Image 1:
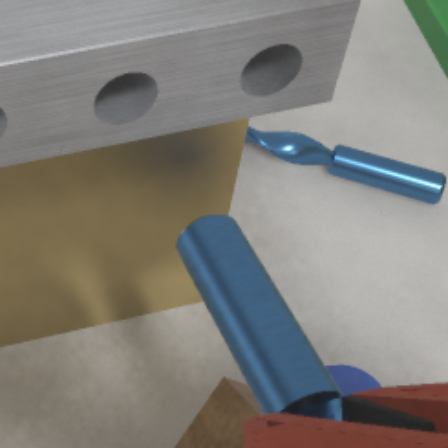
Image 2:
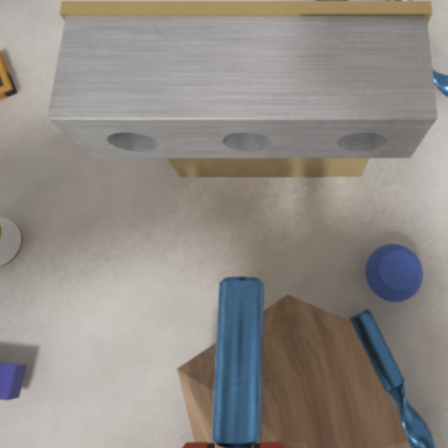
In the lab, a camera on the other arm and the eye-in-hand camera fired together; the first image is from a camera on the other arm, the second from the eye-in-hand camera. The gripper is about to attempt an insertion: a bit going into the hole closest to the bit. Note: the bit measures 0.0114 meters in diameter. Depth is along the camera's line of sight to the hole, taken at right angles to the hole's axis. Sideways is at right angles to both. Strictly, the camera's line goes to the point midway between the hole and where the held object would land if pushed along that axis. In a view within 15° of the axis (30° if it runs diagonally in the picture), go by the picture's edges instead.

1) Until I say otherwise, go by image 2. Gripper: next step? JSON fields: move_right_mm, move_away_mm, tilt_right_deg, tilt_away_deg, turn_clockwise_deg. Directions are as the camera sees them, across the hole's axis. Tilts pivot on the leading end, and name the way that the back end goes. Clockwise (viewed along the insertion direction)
{"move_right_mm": 0.2, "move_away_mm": 0.8, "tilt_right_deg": 0, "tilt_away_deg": 0, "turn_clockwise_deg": 0}
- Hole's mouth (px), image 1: [125, 99]
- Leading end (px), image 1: [204, 232]
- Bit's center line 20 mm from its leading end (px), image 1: [257, 325]
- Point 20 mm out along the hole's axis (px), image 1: [164, 166]
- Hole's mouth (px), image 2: [247, 142]
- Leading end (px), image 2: [242, 278]
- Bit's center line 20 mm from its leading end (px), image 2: [239, 363]
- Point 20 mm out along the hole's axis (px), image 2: [245, 211]
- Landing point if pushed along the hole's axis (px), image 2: [246, 141]
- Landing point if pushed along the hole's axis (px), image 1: [125, 96]
